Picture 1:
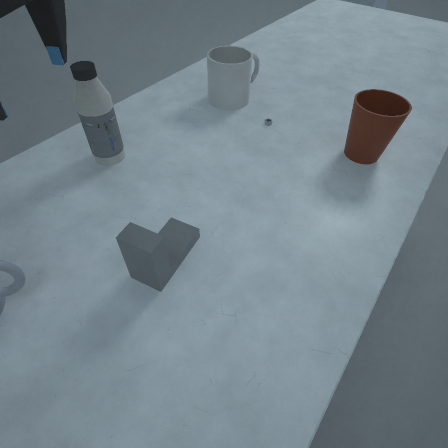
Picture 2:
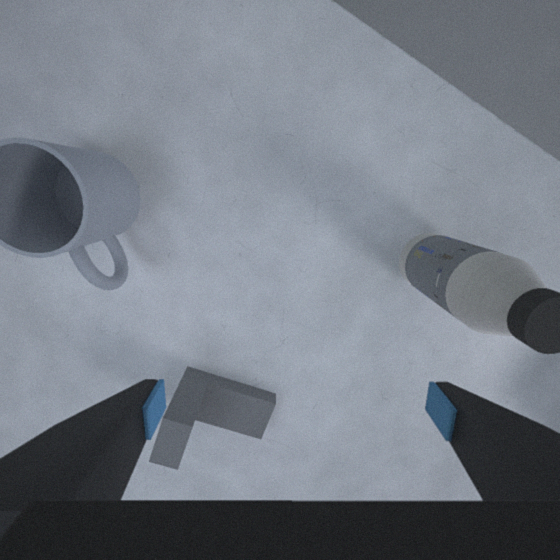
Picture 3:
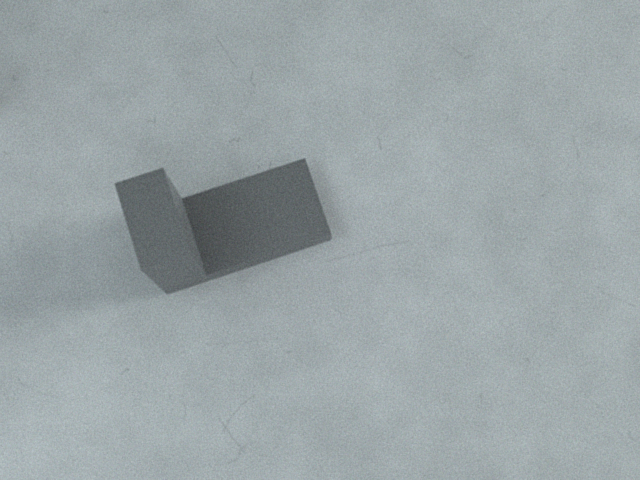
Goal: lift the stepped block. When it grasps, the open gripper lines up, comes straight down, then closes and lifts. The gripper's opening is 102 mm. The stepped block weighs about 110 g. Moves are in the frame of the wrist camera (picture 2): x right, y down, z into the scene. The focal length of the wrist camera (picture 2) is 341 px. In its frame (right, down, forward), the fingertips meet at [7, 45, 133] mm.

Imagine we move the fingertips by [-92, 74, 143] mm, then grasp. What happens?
It's held firmly, and lifts cleanly.

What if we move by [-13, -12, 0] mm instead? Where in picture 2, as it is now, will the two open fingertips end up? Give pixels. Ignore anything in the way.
[131, 362] and [392, 364]

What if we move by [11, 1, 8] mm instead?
[199, 388] and [445, 390]

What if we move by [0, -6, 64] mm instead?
[202, 345] and [379, 347]

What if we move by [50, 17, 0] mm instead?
[295, 437] and [553, 438]

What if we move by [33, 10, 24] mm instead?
[255, 398] and [475, 399]

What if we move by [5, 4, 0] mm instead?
[177, 404] and [438, 405]

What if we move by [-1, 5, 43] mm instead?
[192, 375] and [389, 376]

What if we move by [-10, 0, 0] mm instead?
[139, 393] and [400, 395]
